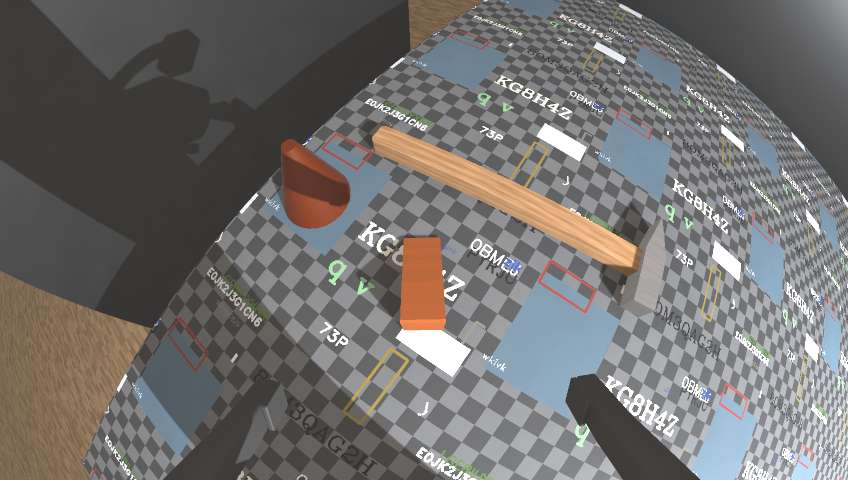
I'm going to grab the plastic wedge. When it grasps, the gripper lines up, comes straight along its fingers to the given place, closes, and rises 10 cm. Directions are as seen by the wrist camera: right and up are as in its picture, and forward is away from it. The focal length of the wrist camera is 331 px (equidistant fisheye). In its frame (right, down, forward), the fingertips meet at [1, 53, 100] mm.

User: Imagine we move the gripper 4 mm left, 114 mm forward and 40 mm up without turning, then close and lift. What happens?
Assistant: The fingers miss it, and close on air.
